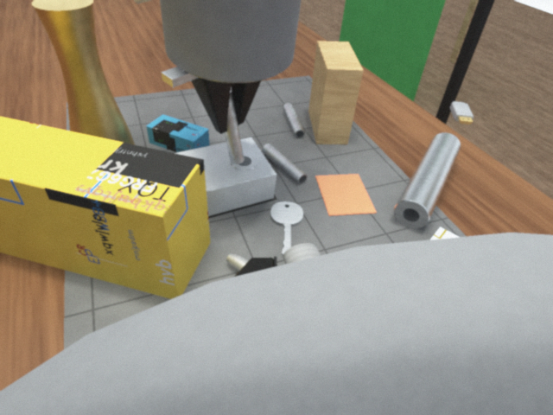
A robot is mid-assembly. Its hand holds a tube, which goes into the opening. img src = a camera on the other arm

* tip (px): (237, 160)
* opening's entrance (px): (243, 160)
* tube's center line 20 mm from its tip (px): (233, 138)
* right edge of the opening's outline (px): (251, 161)
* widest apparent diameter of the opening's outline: 16 px
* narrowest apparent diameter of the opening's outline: 10 px
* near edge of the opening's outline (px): (243, 166)
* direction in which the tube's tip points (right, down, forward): [0.11, 0.79, 0.61]
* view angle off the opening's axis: 50 degrees
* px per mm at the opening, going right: 1.2
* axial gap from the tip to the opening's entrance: 5.3 mm
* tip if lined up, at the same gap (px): (244, 156)
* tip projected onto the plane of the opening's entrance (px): (237, 165)
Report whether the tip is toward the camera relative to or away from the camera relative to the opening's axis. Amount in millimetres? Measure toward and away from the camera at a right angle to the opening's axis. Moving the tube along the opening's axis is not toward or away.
6.1 mm toward
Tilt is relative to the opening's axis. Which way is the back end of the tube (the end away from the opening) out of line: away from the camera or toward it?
Away from the camera
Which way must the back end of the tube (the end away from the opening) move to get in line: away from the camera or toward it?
Toward it
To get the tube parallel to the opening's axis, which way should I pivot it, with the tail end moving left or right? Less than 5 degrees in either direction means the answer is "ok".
right
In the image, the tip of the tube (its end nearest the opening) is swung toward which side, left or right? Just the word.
right
